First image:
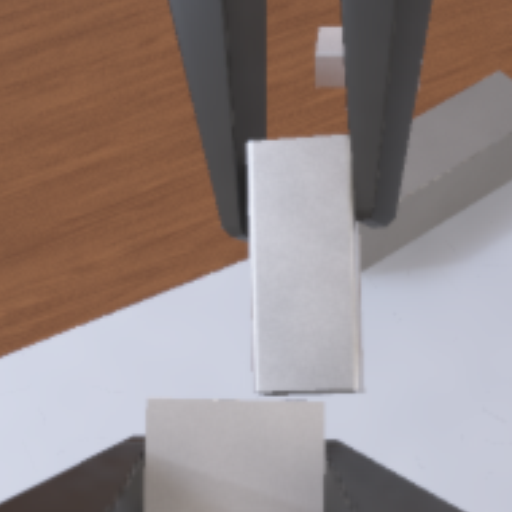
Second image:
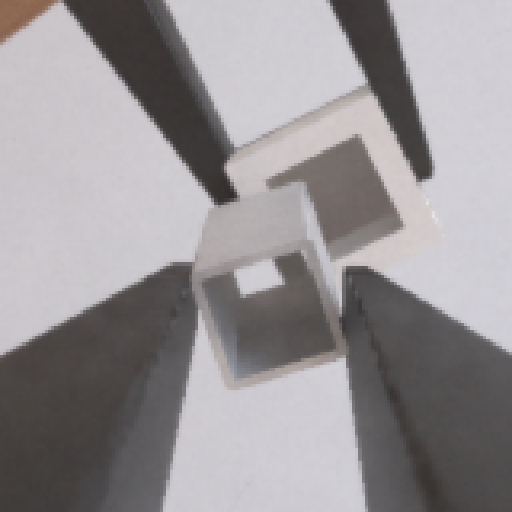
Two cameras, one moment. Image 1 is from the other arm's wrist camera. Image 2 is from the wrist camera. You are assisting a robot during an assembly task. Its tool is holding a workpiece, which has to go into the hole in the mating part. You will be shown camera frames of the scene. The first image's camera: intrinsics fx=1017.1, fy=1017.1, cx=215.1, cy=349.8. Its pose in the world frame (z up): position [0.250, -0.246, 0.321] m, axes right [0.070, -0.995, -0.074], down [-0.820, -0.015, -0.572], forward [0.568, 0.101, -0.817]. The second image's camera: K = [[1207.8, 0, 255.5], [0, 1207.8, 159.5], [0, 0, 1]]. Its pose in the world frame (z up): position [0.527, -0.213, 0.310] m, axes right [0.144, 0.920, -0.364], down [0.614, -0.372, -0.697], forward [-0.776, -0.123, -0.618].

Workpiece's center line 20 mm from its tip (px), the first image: (307, 290)
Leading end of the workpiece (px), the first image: (310, 392)
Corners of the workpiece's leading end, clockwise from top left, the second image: (204, 210), (304, 179), (335, 276), (236, 306)
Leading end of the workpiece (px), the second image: (270, 243)
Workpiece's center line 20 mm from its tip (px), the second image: (269, 269)

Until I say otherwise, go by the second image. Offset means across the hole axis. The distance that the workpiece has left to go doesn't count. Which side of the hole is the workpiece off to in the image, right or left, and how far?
Left, 12.4 mm

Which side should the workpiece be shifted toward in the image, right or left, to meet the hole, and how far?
Right, 12.4 mm
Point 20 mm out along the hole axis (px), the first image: (237, 296)

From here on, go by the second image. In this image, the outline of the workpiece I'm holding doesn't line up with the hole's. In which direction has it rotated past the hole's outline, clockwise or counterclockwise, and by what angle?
Clockwise, 9°.

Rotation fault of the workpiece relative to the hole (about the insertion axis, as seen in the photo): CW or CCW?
CW
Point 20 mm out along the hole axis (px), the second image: (334, 224)

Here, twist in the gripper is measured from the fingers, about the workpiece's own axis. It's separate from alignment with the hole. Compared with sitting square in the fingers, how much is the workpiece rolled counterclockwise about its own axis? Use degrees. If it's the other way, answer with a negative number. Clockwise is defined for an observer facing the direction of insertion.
19
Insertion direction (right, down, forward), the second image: [0.07, -0.15, 0.99]

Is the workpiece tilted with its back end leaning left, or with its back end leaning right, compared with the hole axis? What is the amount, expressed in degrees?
3 degrees right
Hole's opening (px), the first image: (235, 399)
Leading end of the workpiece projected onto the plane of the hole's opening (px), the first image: (310, 401)
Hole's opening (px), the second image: (334, 203)

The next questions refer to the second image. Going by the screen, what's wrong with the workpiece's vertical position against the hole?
It's low

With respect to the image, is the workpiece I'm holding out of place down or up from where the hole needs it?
down
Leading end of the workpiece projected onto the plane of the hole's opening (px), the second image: (270, 241)

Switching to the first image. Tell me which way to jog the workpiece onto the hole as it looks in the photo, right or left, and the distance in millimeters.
Left, 14.4 millimeters

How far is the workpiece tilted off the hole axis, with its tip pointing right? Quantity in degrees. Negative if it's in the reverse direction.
3

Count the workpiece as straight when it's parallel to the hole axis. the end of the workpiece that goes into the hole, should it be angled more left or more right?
left
